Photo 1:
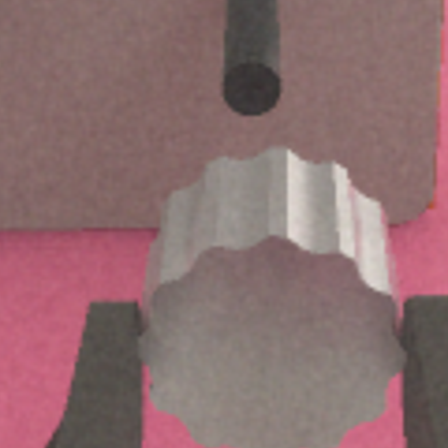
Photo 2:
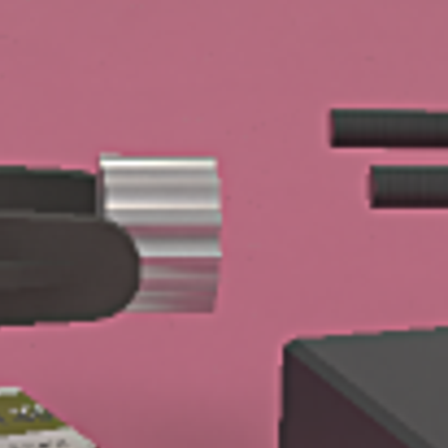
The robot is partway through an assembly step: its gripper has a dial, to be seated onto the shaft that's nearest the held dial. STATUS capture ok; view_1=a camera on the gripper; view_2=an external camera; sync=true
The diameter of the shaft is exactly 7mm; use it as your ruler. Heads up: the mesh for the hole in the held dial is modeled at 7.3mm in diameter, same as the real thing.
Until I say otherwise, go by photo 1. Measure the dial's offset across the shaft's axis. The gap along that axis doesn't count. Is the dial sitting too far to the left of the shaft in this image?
No
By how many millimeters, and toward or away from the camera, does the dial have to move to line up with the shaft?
7.5 mm toward the camera.
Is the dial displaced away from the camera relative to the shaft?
Yes
